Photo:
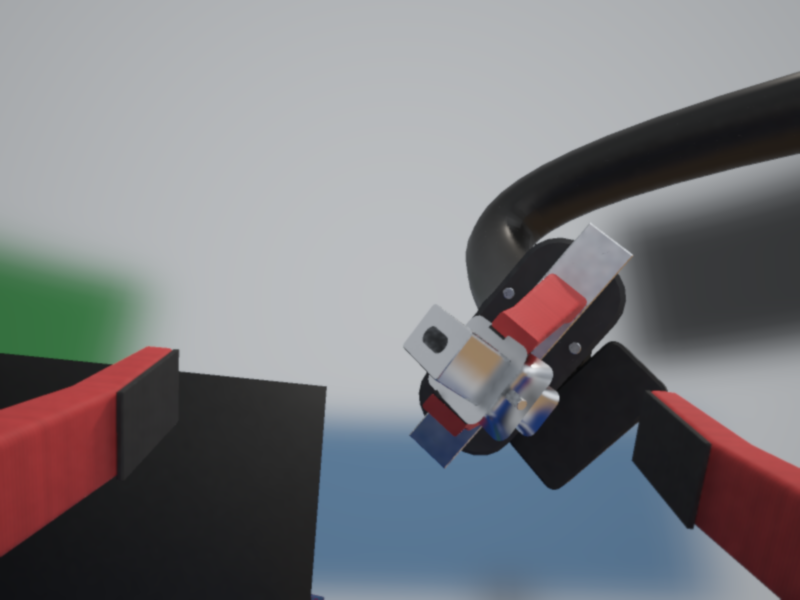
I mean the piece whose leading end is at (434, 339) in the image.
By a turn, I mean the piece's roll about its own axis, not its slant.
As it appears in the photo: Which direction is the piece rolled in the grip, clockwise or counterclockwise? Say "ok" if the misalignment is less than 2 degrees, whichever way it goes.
counterclockwise
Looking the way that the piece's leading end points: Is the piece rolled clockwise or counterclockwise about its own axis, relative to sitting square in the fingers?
clockwise
